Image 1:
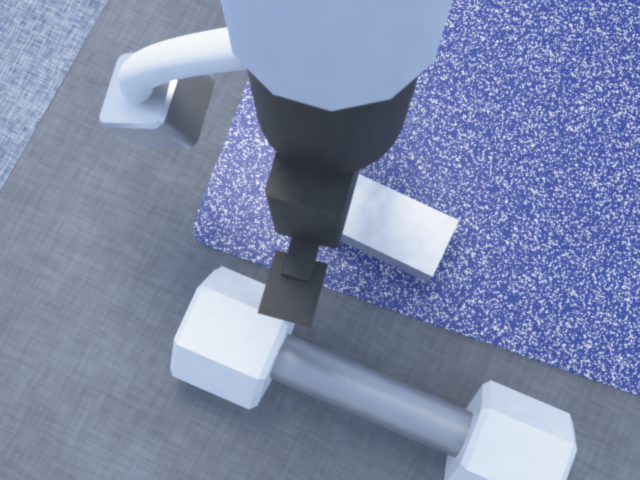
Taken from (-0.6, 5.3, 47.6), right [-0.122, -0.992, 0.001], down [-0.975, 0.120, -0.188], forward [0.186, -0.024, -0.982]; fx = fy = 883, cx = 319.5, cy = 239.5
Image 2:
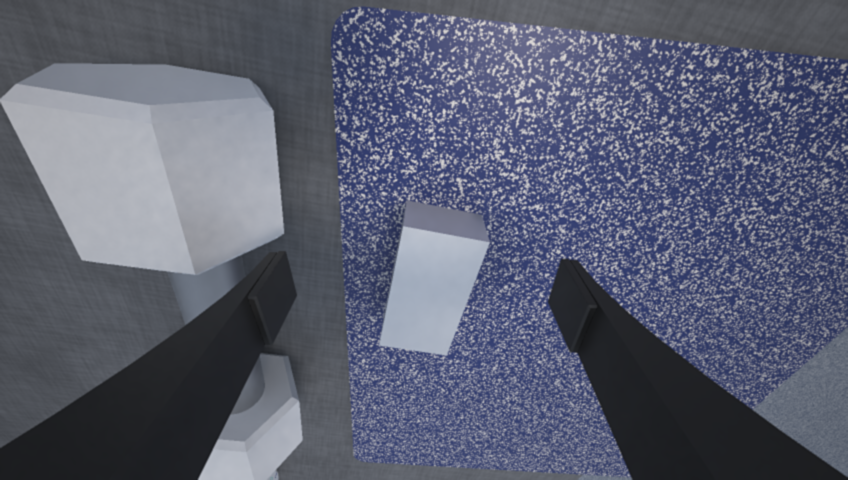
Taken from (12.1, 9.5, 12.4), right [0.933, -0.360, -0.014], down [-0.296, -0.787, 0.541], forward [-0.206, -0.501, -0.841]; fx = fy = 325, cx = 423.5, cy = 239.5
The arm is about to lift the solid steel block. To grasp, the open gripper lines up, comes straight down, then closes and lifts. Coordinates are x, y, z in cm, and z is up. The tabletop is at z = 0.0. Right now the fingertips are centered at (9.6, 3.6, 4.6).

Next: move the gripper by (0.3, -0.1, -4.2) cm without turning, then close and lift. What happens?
It's held firmly, and lifts cleanly.

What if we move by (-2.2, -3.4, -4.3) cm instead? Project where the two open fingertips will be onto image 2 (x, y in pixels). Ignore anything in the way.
(325, 281) and (490, 285)

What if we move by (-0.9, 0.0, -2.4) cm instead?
(296, 239) and (509, 244)

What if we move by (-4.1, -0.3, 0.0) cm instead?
(195, 312) and (433, 318)

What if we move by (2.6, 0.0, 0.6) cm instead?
(363, 262) and (654, 269)

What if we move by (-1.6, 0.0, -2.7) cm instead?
(281, 240) and (488, 245)

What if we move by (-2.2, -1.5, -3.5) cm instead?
(297, 262) and (482, 266)

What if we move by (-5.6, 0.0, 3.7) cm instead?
(51, 426) and (373, 434)
